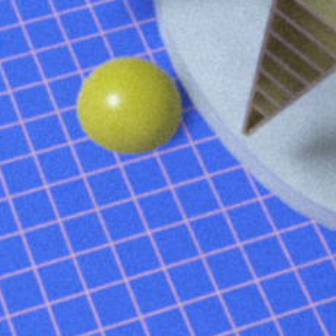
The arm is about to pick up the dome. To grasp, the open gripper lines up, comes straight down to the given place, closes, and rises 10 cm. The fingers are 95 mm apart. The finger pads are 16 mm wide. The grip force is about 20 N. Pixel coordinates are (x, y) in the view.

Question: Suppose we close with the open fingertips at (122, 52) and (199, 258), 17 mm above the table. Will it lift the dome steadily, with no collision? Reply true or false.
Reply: false
